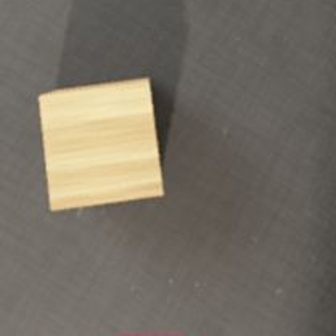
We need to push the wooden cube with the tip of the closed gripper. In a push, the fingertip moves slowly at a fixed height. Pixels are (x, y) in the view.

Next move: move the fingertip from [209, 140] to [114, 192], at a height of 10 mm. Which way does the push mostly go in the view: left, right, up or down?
left

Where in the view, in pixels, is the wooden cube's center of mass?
[104, 138]

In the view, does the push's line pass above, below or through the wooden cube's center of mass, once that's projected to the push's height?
Below it

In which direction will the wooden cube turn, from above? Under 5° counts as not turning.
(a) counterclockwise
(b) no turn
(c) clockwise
c
